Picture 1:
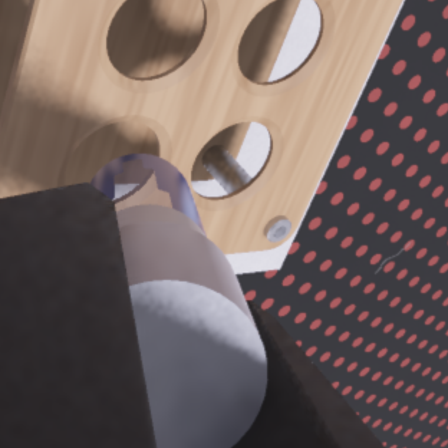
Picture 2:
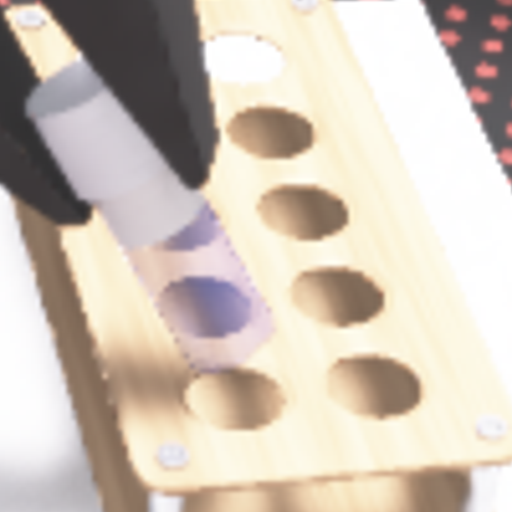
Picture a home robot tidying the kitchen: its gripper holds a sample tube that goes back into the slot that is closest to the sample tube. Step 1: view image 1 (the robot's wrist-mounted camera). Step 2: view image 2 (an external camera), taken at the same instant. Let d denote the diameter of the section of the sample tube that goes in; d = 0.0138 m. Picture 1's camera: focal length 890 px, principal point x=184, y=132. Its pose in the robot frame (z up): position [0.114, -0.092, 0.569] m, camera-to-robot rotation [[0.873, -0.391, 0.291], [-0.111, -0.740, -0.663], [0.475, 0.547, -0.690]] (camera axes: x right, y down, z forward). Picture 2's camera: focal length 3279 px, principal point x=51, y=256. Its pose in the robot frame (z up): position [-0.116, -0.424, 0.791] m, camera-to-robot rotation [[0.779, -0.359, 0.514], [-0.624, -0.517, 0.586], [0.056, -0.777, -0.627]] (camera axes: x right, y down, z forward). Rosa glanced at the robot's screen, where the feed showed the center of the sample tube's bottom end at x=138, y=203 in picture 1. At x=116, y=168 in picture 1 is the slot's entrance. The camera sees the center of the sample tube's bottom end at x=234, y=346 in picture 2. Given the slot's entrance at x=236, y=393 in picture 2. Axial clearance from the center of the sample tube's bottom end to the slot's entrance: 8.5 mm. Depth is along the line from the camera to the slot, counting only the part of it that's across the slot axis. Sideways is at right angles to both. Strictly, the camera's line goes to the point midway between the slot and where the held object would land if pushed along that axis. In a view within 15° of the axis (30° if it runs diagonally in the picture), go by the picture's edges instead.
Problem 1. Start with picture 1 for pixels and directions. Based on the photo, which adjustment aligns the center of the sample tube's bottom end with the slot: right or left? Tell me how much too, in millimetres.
right, 0.4 mm
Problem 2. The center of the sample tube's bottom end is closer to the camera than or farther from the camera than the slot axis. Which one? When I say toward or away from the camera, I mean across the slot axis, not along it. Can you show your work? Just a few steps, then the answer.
Picture 1: tip at x=138, y=203, slot at x=116, y=168
Picture 2: tip at x=234, y=346, slot at x=236, y=393
Let g be the gap along the axis, d the offset away from picture 1's camera, and s the offset to the right in picture 1
s ≈ -0.4 mm
In picture 1 it looks 5.3 mm out along the axis: 0.71 g + 0.7 d = 5.3
In picture 2 it looks 6.6 mm out along the axis: 0.76 g - 0.3 d + 0.58 s = 6.6
Solving: g = 8.6 mm, d = -1.1 mm
So: closer
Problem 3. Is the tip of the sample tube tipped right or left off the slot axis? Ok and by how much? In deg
right, 8°
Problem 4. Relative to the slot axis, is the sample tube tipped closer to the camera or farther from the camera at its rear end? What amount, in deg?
closer, 33°
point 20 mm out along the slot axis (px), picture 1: x=186, y=263
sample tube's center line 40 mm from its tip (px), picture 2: x=102, y=119
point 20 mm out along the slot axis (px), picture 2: x=249, y=285
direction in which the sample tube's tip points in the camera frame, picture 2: [0.47, 0.79, 0.39]
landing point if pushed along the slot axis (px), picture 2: x=228, y=391
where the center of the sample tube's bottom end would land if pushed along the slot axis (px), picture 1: x=110, y=165
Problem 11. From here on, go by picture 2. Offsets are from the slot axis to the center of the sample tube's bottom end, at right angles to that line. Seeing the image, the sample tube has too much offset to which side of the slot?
The left
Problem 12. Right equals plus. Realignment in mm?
1.1 mm
